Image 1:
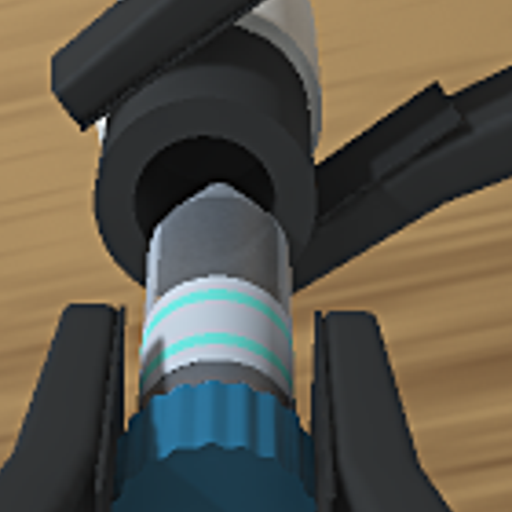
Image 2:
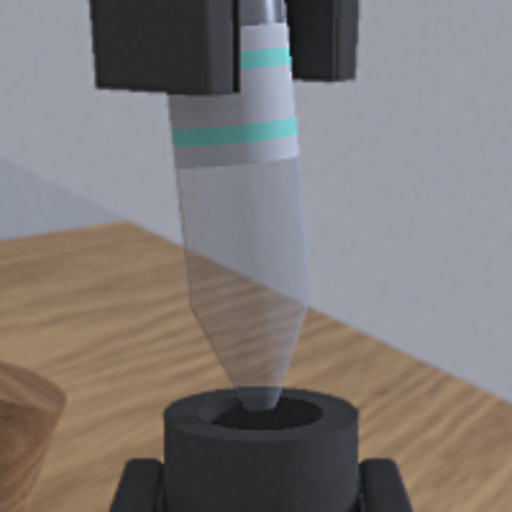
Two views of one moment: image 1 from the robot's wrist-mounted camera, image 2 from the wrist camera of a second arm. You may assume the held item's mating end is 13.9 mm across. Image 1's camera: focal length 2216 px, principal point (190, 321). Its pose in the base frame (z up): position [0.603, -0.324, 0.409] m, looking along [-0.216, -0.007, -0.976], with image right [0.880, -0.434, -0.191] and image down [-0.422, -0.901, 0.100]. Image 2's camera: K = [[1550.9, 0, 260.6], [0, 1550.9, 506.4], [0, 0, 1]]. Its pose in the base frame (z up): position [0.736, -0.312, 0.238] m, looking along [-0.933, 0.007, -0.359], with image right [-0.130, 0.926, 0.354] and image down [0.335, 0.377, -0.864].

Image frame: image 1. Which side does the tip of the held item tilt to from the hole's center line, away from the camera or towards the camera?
towards
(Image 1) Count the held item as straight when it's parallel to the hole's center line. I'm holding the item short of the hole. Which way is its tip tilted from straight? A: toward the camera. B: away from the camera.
A
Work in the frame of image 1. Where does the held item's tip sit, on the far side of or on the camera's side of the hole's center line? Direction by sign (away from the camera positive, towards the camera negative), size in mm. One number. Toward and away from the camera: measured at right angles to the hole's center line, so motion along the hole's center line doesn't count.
-1.1
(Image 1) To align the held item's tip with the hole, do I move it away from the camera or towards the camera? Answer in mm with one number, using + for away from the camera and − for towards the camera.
+1.1
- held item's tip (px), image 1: (220, 198)
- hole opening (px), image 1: (204, 203)
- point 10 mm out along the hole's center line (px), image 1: (203, 240)
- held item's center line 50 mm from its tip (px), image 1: (215, 475)
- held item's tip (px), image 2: (260, 407)
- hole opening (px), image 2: (261, 412)
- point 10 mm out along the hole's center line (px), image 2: (261, 330)
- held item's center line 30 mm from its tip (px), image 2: (235, 147)
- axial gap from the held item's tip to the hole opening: 1.2 mm
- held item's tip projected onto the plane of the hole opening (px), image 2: (260, 417)
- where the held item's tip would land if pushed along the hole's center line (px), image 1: (220, 194)
